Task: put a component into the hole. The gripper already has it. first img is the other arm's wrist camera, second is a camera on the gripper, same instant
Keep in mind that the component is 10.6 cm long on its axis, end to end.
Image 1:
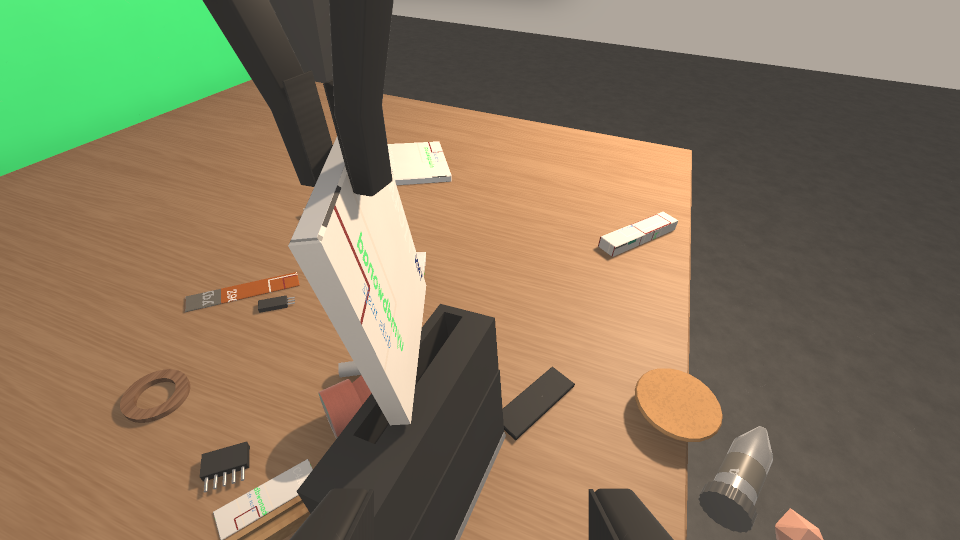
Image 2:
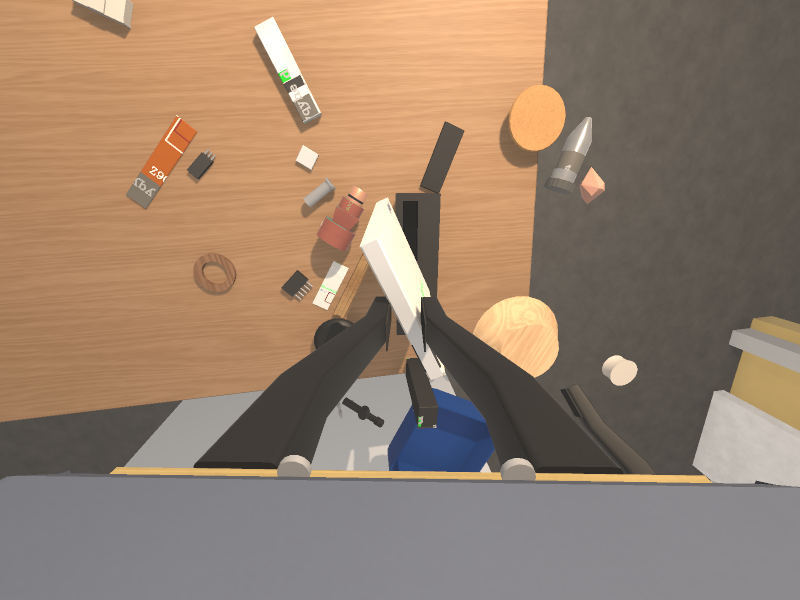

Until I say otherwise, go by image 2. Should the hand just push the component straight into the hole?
No. Swing the component's tail end 9° toward the top of the picture, pivoting on its leading end. Roll it 24° clockwise, as seen from its tail end. Move the component 4.4 mm to the right and 5.9 mm toward the bottom of the picture. Then guide it straight in.

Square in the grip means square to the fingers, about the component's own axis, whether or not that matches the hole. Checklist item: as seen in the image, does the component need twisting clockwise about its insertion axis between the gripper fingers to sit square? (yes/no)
Yes

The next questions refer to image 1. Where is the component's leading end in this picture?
(411, 347)

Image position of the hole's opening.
(414, 368)

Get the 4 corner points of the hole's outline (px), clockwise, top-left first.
(444, 311), (462, 316), (375, 444), (353, 435)

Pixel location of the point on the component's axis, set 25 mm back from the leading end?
(398, 315)

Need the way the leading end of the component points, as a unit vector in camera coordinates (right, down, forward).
[0.12, 0.70, 0.70]

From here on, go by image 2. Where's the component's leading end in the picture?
(404, 249)

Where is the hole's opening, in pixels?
(410, 255)

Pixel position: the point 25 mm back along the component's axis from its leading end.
(405, 260)

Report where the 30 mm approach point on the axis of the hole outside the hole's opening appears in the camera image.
(410, 262)

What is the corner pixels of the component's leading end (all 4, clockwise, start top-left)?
(378, 202), (386, 198), (427, 289), (419, 292)

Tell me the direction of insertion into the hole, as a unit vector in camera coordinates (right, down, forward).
[0.02, -0.31, 0.95]

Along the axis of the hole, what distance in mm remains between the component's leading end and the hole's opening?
6.9 mm

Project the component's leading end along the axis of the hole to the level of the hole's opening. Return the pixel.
(404, 247)

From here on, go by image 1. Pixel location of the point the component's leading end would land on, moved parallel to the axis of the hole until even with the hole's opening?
(413, 357)

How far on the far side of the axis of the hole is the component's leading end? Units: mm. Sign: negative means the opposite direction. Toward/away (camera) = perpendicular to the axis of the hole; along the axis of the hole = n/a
7.4

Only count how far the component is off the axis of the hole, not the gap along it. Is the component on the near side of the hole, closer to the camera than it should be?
No
